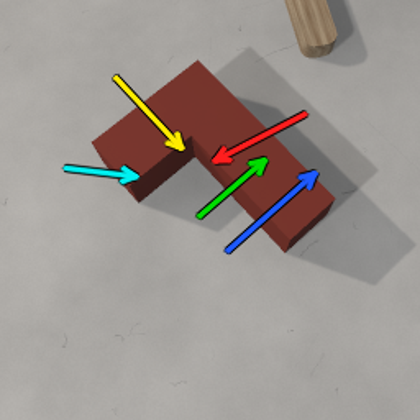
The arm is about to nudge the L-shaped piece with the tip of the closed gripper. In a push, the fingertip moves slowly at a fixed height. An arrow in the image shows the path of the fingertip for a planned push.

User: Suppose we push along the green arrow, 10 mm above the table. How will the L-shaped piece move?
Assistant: It slides, and turns counterclockwise by about 20° (seen from above).
